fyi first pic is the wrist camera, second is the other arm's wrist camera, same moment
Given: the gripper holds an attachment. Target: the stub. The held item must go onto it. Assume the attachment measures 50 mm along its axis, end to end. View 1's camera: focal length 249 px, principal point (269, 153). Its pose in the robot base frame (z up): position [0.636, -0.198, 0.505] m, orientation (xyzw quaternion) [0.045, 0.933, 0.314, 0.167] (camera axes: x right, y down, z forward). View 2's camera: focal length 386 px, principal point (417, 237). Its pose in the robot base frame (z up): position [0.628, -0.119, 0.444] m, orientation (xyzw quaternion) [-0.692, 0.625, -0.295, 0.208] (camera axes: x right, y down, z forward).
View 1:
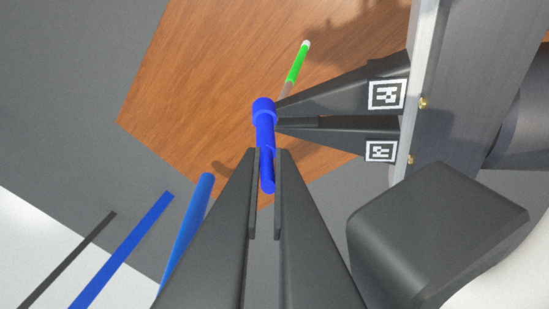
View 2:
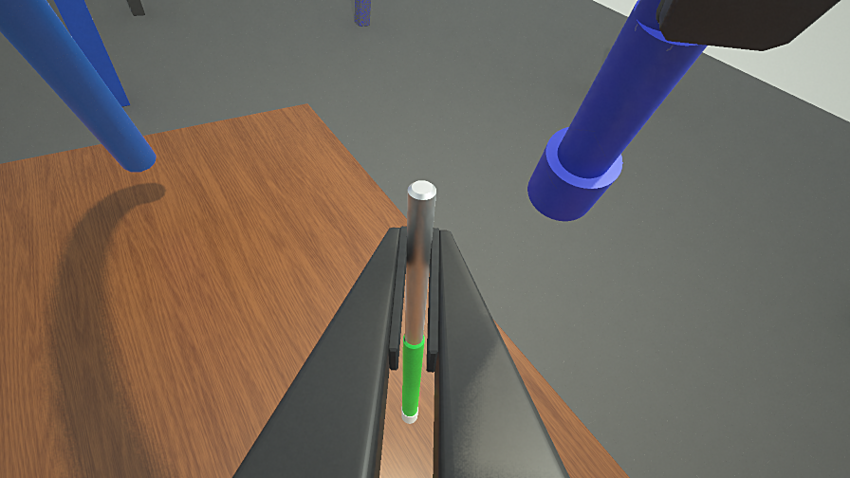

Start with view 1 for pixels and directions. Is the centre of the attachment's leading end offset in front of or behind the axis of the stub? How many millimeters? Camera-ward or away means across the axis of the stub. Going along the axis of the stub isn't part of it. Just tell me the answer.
In front, 23.7 mm
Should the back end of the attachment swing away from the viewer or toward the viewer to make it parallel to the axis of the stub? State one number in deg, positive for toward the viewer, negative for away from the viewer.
-9.6
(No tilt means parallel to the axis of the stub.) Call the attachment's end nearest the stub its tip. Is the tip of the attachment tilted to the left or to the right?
The tip is tilted to the left.
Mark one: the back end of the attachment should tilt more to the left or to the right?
left
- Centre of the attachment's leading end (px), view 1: (263, 107)
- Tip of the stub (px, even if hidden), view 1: (265, 137)
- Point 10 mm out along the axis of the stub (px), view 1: (260, 149)
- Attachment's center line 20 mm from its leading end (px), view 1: (265, 132)
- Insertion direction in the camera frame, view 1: [0.27, -0.69, 0.67]
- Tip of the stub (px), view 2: (422, 187)
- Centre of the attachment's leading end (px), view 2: (559, 193)
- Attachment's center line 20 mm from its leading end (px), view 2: (612, 113)
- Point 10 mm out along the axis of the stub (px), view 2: (424, 144)
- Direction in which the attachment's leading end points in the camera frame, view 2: [0.00, 0.41, 0.91]
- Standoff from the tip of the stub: 5.8 mm
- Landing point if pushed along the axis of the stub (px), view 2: (549, 217)
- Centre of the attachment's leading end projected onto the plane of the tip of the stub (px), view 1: (267, 100)
